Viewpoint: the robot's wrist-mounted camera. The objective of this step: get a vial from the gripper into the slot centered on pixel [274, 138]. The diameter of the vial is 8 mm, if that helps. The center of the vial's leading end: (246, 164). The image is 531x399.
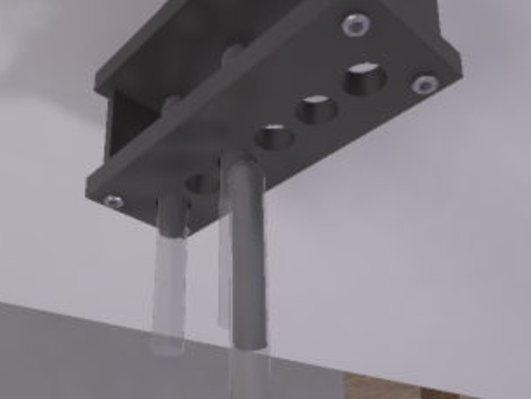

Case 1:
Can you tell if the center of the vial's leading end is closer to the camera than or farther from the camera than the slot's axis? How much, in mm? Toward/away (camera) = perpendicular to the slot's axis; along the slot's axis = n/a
3.1 mm closer
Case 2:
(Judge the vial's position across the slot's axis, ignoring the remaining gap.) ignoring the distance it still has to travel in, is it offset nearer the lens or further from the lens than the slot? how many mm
nearer the lens, 3.1 mm
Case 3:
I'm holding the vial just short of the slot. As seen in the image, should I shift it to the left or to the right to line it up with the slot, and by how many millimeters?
To the right, 6.3 mm
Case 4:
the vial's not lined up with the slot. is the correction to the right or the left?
to the right
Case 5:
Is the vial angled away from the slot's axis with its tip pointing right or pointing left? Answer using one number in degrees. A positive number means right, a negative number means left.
-1.0
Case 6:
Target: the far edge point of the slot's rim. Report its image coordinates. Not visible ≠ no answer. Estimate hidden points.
(274, 151)
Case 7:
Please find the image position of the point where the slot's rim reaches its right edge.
(295, 138)
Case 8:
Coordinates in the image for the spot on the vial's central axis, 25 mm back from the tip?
(248, 267)
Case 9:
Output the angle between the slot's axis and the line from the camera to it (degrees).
53.3
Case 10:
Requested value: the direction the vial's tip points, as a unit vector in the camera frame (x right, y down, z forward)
[-0.02, -0.95, 0.31]
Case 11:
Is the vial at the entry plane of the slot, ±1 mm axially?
no
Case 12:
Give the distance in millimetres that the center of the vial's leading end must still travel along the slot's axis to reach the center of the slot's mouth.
8.9 mm
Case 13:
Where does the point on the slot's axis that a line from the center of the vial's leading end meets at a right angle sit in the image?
(275, 172)
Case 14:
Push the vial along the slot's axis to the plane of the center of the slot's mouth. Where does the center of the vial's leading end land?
(246, 130)
